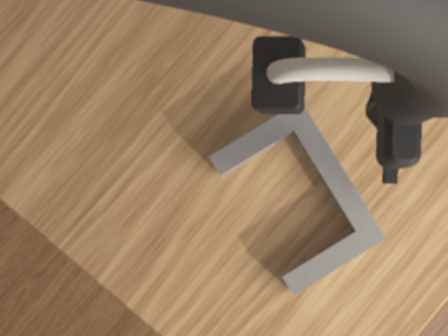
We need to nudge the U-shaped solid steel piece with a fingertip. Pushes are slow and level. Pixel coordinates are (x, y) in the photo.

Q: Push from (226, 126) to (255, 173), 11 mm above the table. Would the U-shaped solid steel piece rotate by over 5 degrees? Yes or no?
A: Yes
